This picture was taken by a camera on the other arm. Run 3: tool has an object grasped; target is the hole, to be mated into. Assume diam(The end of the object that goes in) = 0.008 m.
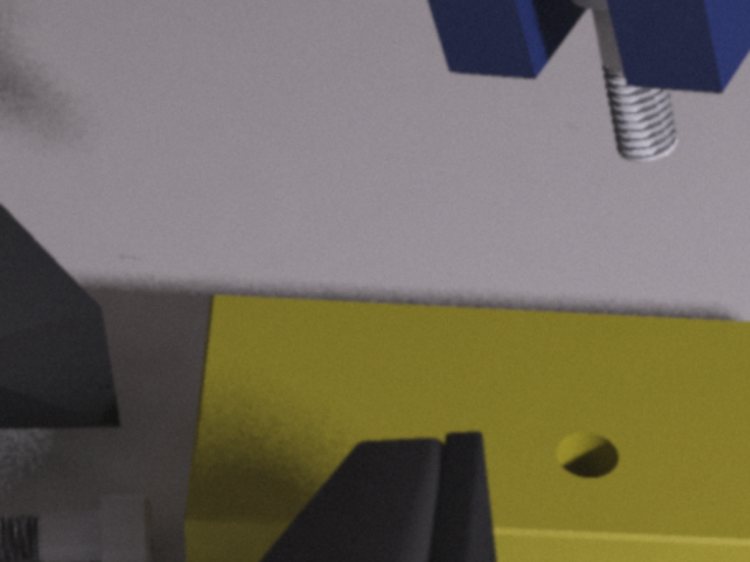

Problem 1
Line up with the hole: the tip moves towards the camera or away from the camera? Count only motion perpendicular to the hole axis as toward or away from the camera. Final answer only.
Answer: away
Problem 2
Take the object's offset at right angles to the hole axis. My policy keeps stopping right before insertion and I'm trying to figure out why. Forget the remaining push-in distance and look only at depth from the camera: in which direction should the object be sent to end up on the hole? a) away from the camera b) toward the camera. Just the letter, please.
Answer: a
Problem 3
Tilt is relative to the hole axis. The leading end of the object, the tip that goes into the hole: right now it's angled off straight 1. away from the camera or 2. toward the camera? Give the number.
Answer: 2
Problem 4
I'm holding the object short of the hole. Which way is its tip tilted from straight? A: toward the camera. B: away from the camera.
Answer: A
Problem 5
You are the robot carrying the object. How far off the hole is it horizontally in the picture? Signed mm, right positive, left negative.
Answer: +1.1 mm
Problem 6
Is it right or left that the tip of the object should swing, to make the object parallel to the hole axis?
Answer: left
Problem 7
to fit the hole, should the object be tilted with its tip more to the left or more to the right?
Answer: left
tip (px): (647, 146)
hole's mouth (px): (587, 455)
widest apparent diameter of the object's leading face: 60 px
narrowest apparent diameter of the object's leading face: 30 px
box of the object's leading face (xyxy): [618, 131, 677, 162]
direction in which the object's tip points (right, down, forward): [0.21, 0.74, 0.63]
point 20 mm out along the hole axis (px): (603, 359)
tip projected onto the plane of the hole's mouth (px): (593, 463)
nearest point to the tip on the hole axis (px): (640, 138)
